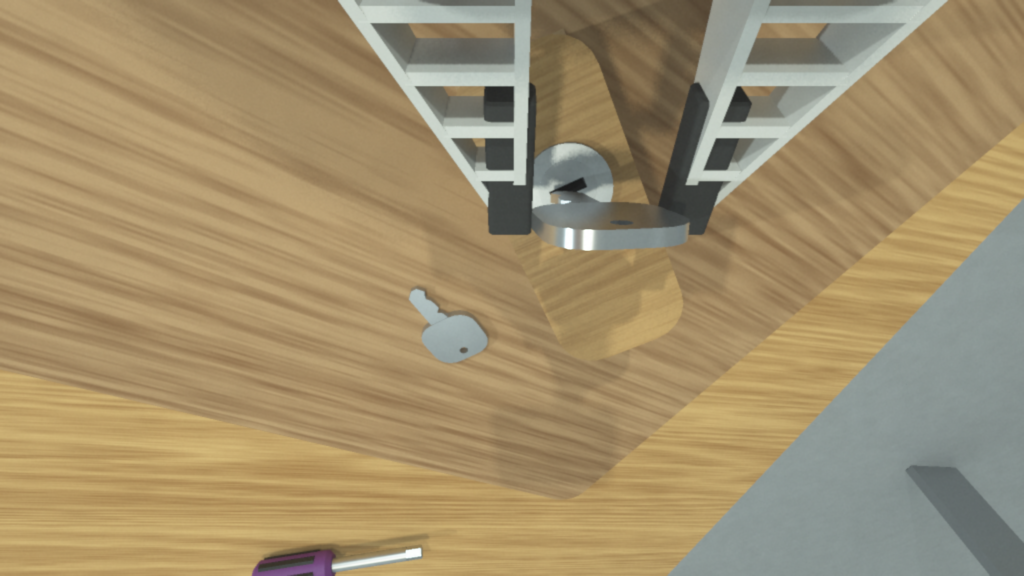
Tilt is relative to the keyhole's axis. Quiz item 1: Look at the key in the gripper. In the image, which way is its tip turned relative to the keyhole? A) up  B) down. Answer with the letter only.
B

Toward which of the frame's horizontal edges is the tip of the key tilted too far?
Toward the bottom edge

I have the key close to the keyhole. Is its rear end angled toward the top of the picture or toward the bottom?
Top

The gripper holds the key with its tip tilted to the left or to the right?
The tip is tilted to the left.

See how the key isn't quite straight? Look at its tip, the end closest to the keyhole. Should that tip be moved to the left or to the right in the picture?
Right

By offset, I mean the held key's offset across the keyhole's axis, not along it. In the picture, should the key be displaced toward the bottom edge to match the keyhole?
No

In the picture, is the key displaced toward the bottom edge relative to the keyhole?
Yes

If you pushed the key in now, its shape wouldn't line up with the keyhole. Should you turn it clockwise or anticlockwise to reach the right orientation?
Turn it anticlockwise.

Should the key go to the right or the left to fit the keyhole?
It should go to the right.

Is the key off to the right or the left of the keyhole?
It's off to the left.

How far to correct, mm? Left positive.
-2.0 mm
